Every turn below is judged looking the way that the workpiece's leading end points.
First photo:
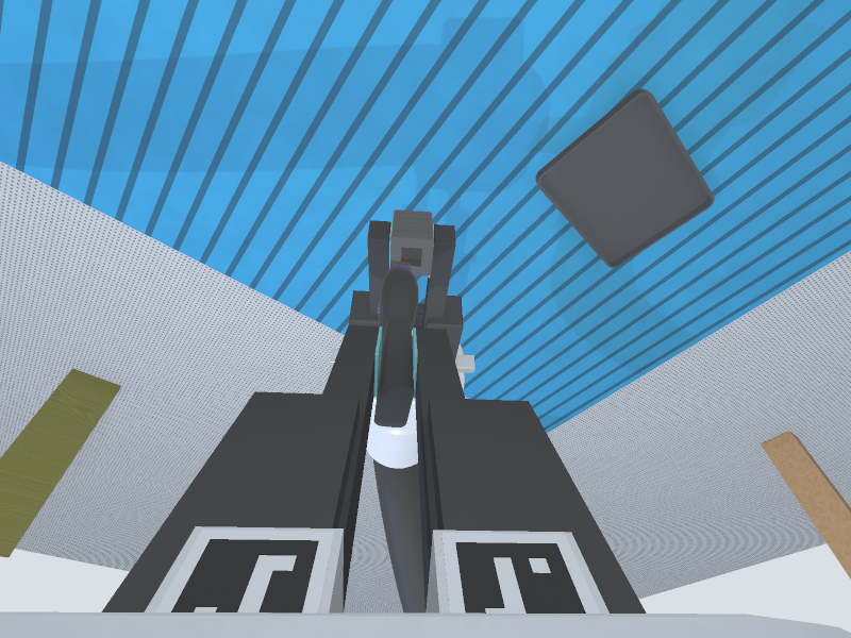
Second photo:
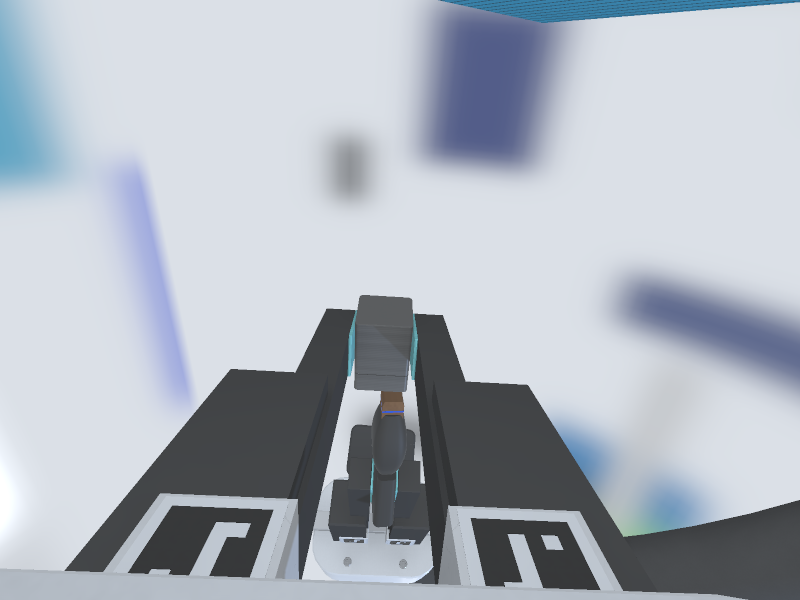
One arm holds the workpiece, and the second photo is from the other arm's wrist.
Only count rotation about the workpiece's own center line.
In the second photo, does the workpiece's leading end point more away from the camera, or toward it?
toward
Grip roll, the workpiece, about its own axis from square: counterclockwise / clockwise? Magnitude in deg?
clockwise, 6°
